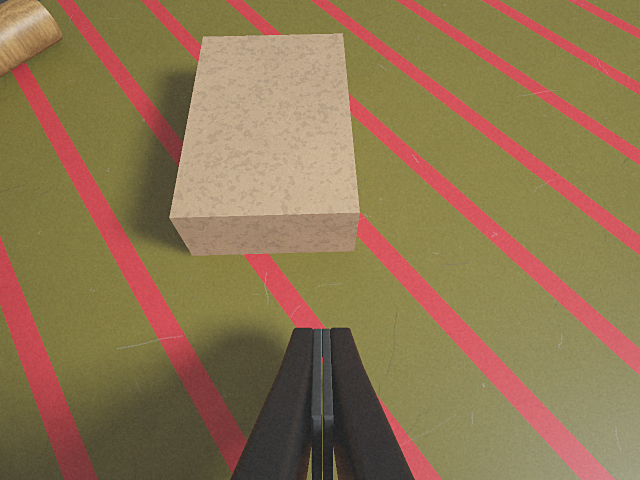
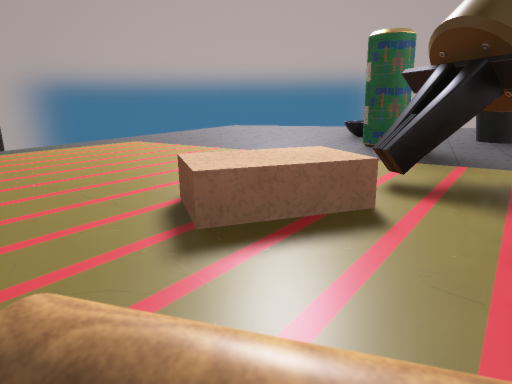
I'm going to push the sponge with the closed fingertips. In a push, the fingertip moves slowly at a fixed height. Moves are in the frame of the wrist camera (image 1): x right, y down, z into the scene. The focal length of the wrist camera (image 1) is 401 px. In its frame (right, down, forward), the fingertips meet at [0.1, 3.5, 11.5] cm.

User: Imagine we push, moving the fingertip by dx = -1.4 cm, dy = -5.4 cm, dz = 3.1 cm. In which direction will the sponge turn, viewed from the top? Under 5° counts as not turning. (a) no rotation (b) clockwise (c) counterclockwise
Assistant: a

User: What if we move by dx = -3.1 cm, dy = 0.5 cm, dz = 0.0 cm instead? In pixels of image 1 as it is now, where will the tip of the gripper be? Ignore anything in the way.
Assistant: [212, 381]

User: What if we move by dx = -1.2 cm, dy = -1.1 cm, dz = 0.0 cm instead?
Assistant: [280, 325]

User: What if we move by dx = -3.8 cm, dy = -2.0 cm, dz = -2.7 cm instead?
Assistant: [147, 307]
